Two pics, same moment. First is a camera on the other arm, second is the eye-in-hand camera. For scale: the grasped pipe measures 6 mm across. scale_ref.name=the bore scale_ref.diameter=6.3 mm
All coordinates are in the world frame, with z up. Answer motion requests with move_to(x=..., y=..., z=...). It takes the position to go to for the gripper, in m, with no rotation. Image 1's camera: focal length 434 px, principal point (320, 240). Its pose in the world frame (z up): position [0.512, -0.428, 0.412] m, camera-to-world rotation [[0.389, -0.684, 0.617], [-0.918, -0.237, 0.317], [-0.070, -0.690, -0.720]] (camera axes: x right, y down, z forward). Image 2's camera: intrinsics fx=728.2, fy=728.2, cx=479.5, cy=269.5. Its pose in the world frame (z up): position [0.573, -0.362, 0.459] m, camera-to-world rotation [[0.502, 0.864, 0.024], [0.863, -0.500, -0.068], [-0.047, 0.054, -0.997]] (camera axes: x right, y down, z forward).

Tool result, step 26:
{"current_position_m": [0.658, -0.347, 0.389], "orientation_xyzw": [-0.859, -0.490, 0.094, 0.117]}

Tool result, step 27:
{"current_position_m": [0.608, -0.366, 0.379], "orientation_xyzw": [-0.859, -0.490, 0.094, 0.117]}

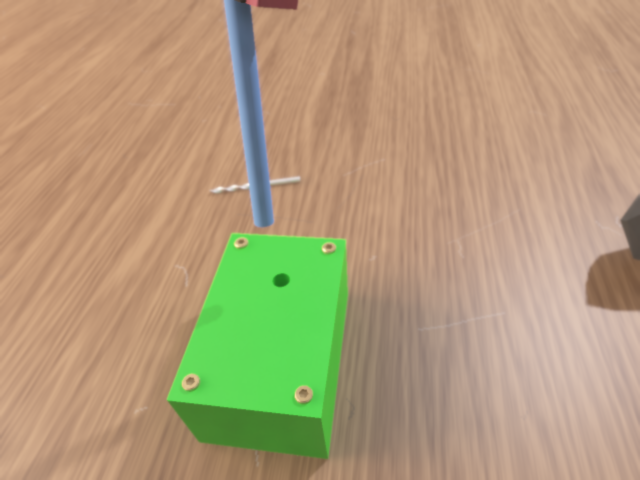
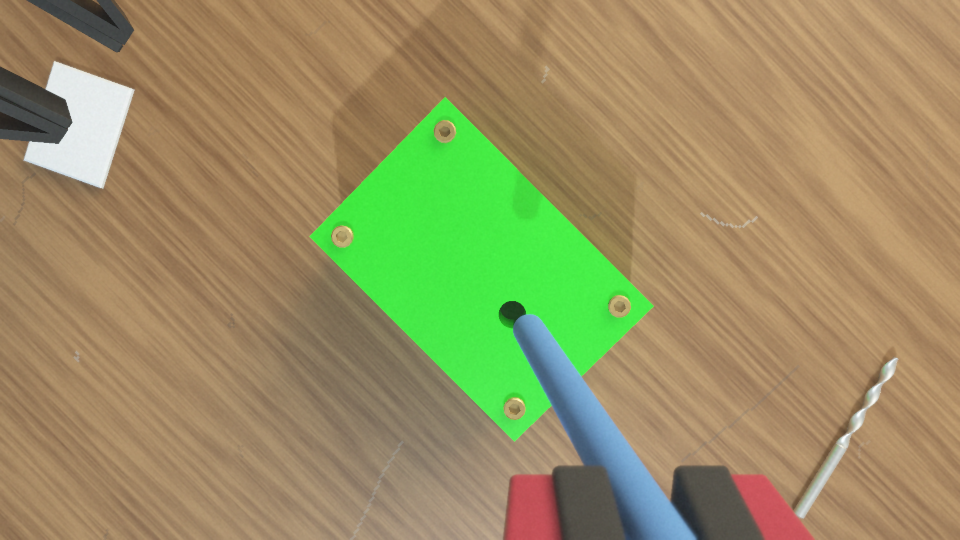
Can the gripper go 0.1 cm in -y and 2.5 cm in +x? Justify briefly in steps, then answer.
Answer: Now at [0.608, -0.366, 0.379]
Move by [0.025, -0.001, 0.000]
x: 0.608 + 0.025 = 0.633
y: -0.366 - 0.001 = -0.367
z: 0.379 + 0.000 = 0.379
Final answer: move_to(x=0.633, y=-0.367, z=0.379)
